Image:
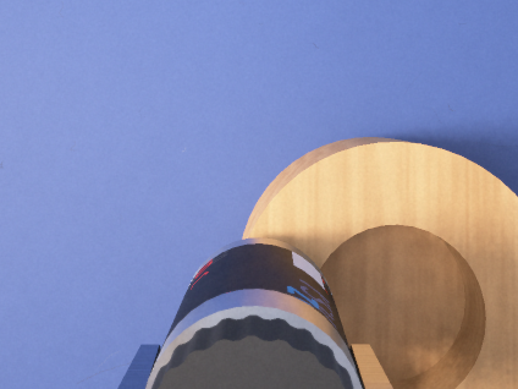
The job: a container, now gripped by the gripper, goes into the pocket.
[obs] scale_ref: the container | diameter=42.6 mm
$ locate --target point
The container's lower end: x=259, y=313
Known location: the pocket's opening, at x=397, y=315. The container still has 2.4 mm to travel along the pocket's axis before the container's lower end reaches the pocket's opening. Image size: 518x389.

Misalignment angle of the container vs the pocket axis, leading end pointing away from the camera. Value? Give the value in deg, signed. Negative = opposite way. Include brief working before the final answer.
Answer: If it were straight, the container would be seen about 15° from end-on
It's seen about 16° from end-on
Its tail end leans 16 - 15 = 1° away from the camera, so its leading end points toward the camera
Final answer: -1

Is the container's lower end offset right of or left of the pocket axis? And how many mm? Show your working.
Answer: Leading end at x=259, y=313, pocket at x=397, y=315
Gap along the axis ≈ 2.4 mm
Pushed straight in, it lands at x=259, y=310
Its miss has a component of 129.0 px left
Scale that way ≈ 3.5 px/mm
Offset = 129.0 / 3.5 = 36.9 mm
Final answer: 36.9 mm left

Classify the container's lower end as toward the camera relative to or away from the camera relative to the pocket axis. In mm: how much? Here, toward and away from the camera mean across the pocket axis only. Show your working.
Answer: Leading end at x=259, y=313, pocket at x=397, y=315
Gap along the axis ≈ 2.4 mm
Pushed straight in, it lands at x=259, y=310
Its miss has a component of 50.9 px toward the camera
Scale that way ≈ 3.64 px/mm
Offset = 50.9 / 3.64 = 14.0 mm
Final answer: 14.0 mm toward

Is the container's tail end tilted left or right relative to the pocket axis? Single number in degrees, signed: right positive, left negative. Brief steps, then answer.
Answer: Leading end at x=259, y=313
50 mm back along its center line: x=255, y=382
If it were straight, that would be at x=258, y=377
The difference has a component of 4.6 px left
At about 4.7 px/mm, that's 4.6 / 4.7 = 1.0 mm
Its tail end leans asin(1.0 / 50) = 1° that way, so its leading end points right
Final answer: -1

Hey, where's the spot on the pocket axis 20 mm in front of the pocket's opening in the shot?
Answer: x=411, y=337
